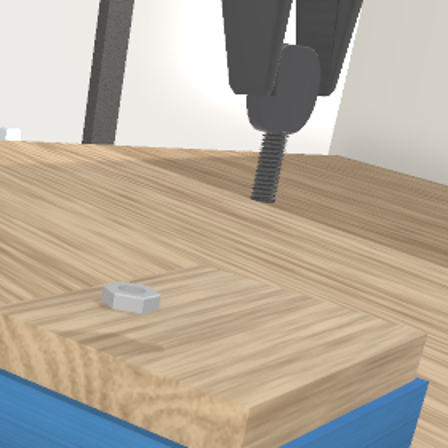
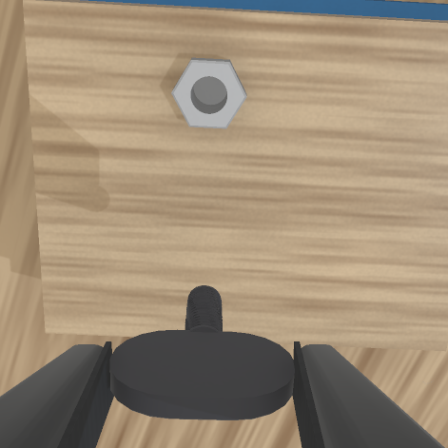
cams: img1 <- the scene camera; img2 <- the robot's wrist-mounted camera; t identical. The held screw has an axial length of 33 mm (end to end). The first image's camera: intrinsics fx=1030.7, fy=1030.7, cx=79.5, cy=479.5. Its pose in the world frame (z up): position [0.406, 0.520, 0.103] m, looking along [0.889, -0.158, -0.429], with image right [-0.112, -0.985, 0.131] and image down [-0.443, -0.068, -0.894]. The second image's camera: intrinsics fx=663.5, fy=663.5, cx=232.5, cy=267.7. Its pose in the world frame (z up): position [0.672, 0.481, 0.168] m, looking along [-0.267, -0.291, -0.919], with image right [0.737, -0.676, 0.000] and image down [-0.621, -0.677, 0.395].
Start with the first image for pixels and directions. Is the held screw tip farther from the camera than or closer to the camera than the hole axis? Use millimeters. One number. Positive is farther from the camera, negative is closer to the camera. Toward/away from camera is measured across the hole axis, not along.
-14
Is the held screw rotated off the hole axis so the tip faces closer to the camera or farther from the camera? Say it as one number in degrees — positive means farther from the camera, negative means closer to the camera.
-2
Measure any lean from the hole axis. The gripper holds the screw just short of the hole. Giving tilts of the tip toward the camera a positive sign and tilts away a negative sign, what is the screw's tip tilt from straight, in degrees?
+2°
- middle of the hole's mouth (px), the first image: [132, 289]
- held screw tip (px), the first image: [262, 200]
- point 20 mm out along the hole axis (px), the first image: [144, 208]
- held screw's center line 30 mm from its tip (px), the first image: [291, 57]
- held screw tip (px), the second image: [204, 300]
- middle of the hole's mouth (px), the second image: [209, 95]
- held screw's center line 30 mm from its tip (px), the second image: [202, 398]
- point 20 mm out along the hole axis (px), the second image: [205, 114]
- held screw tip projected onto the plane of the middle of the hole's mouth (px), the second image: [209, 241]
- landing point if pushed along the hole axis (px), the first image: [237, 322]
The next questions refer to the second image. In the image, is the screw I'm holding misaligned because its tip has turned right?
No
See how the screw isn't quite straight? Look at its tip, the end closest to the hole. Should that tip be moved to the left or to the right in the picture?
Right
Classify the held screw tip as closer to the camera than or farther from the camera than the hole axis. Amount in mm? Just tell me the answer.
farther, 30 mm
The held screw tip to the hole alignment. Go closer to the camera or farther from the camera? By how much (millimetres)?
closer, 30 mm
